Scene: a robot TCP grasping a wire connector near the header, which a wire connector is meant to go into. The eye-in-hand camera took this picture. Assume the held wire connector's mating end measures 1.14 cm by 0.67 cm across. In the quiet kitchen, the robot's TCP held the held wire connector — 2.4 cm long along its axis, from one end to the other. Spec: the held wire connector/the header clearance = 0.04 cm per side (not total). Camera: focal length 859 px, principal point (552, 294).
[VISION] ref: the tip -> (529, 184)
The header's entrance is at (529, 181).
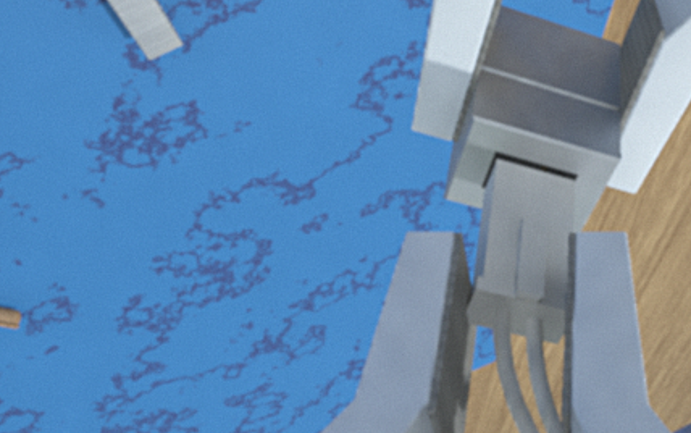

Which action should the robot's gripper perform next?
It's lined up and straight, so slide it straight in.
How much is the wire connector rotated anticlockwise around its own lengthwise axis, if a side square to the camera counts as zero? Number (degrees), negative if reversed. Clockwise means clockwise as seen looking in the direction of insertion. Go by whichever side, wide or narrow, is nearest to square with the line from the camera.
-14
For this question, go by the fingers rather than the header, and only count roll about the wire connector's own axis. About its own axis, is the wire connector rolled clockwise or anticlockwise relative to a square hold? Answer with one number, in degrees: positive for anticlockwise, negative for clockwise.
-22
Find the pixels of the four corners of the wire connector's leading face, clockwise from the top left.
(497, 157), (575, 179), (559, 210), (484, 190)
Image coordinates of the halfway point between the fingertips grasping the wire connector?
(520, 278)
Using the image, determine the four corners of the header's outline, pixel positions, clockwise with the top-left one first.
(495, 151), (578, 174), (560, 209), (481, 187)
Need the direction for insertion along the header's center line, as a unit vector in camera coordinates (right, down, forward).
[0.04, -0.78, 0.63]
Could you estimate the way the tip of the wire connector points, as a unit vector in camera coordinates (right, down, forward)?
[0.04, -0.78, 0.62]
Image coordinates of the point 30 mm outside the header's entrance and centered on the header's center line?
(514, 354)
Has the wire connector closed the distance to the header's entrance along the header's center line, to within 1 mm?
Yes
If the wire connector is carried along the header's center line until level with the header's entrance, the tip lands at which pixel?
(529, 181)
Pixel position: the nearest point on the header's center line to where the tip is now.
(529, 184)
